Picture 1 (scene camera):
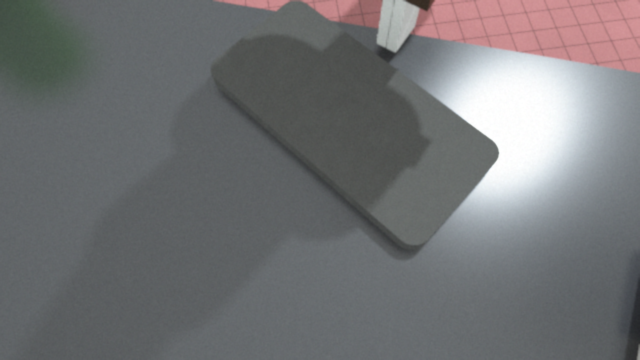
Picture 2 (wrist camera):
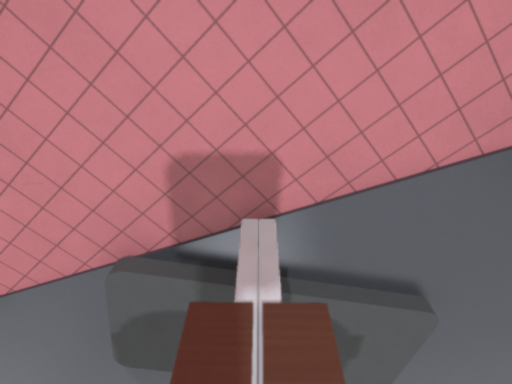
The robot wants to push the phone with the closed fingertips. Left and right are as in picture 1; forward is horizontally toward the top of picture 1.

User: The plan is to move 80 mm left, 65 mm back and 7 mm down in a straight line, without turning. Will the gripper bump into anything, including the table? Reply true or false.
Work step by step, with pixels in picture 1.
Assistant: Path of the gripper's tip: (395, 34) to (243, 149)
Height above the table: 4 mm to -3 mm
After 9 mm, a finger hits the phone at (365, 46).
Answer: true
